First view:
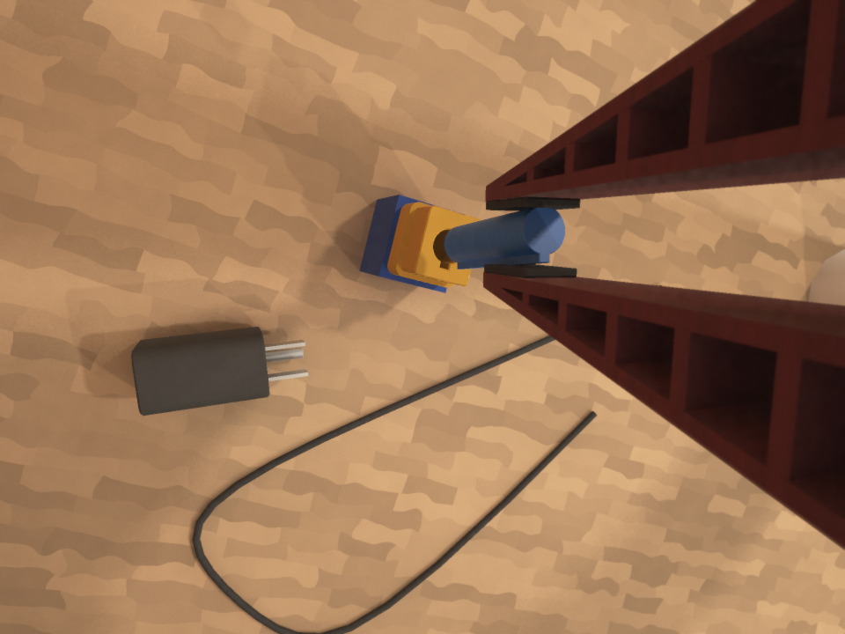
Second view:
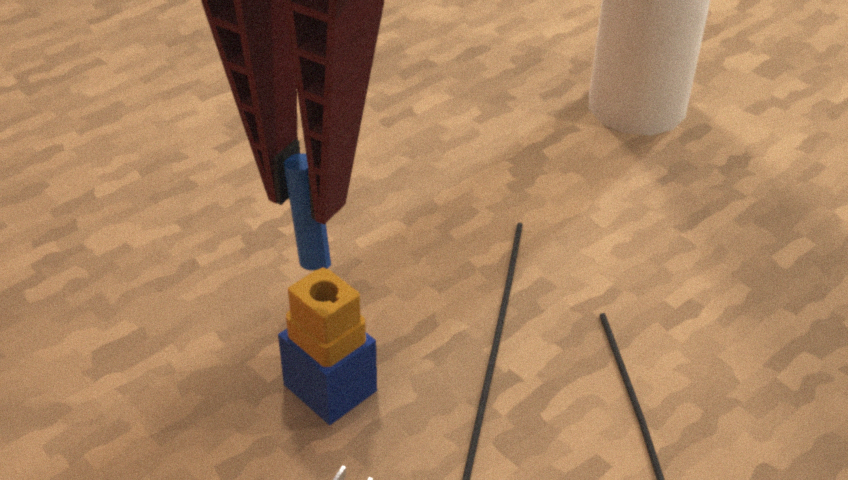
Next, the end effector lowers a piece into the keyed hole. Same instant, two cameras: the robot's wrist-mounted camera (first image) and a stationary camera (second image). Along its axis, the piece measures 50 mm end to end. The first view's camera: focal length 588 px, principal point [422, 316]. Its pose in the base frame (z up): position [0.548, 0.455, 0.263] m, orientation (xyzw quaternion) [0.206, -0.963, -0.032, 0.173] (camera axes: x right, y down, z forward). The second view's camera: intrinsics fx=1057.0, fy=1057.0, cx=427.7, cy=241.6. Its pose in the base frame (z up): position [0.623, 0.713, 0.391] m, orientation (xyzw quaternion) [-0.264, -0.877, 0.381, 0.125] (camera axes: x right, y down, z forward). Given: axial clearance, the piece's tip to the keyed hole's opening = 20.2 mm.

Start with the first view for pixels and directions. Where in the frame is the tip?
[461, 244]

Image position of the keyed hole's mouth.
[449, 246]

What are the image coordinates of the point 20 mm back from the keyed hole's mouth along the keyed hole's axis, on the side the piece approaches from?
[471, 247]

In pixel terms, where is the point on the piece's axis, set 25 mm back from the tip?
[496, 238]

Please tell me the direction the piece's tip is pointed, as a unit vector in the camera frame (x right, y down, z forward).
[-0.35, -0.04, 0.94]

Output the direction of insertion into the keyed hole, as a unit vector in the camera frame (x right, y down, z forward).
[-0.32, -0.13, 0.94]

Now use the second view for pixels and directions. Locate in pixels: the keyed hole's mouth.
[323, 290]

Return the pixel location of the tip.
[313, 261]

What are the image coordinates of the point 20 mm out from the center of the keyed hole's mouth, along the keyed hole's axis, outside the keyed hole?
[321, 257]

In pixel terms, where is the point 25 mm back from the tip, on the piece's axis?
[306, 213]

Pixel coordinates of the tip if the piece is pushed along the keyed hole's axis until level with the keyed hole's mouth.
[316, 295]

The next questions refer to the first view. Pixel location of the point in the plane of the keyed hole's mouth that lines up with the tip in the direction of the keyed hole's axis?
[439, 243]

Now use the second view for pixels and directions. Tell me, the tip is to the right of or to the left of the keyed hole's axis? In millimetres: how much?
3.3 mm left

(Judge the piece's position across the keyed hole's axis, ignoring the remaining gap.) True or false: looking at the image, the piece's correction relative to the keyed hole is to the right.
True

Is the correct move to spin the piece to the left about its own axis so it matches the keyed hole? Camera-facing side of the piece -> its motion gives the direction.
yes

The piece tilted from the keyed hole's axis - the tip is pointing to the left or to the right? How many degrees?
3.0° right

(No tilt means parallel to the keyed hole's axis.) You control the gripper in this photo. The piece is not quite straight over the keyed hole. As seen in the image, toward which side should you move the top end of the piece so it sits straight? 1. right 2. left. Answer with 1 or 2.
1

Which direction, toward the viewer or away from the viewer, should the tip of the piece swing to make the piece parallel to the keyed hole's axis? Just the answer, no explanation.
away

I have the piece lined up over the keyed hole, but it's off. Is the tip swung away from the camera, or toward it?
Toward the camera.

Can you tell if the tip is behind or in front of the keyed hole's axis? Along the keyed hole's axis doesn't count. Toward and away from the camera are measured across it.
in front

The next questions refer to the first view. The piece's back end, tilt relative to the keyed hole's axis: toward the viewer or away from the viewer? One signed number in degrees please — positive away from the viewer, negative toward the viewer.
1.3

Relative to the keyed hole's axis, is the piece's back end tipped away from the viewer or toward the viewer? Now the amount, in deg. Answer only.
1.3° away
